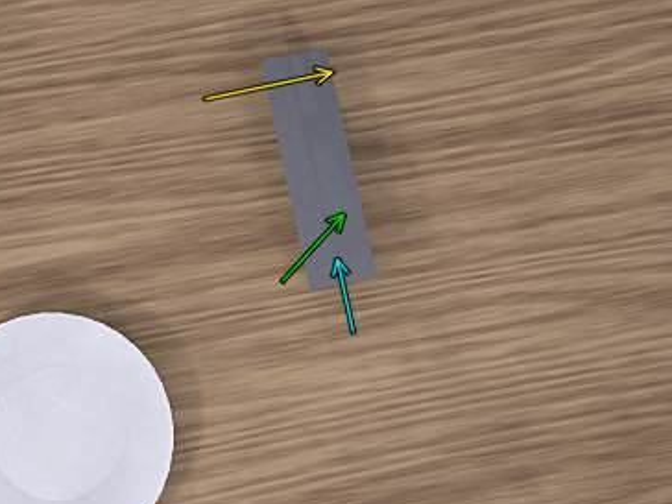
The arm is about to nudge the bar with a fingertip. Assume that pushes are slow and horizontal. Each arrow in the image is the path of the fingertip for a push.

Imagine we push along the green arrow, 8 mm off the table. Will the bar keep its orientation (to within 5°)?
No.
